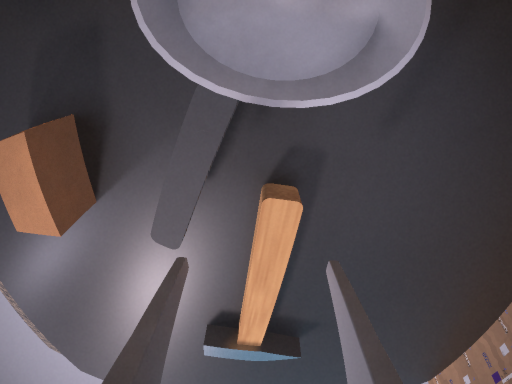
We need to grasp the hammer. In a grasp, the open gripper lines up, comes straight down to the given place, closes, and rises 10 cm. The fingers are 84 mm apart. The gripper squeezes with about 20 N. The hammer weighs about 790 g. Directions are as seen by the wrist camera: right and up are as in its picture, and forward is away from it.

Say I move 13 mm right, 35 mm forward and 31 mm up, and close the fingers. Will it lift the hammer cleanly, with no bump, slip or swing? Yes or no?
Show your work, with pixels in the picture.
Open fingertips: [216, 208] and [331, 210]
Their height above the table: 13 mm
Way in: clear.
The fingers overlap it by 11 mm from their tips.
Width at the pads: 28 mm
Once gripped, the pads press on it about 5° from head-on.
Weight: about 790 g
Center of mass: [245, 340], 189 mm horizontally from the middle of where it's gripped
That's more twist than the pads can resist.
Answer: No
